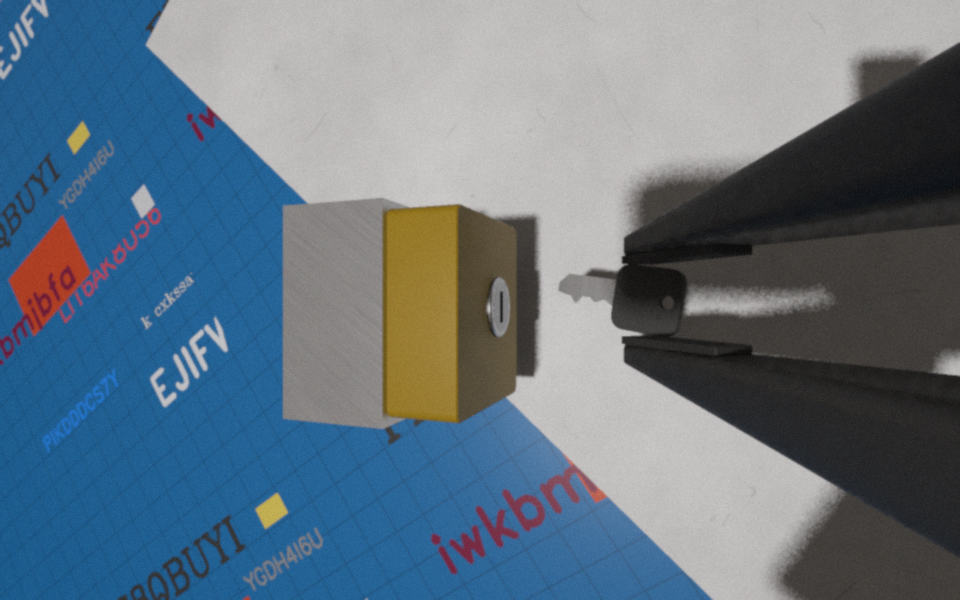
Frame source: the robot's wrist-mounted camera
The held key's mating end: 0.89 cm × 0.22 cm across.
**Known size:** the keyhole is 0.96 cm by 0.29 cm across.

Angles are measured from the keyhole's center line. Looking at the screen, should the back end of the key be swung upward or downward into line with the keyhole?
upward

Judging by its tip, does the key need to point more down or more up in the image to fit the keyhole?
down

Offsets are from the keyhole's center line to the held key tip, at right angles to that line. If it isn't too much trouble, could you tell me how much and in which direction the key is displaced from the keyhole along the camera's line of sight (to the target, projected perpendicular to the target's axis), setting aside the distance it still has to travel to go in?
9.5 mm away from the camera

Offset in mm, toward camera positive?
-9.5 mm

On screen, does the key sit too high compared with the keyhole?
Yes

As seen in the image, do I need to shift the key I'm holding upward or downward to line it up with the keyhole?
downward

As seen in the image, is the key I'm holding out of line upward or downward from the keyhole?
upward

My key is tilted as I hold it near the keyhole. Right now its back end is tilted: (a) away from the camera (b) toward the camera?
b

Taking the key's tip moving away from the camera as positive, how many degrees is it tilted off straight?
15°
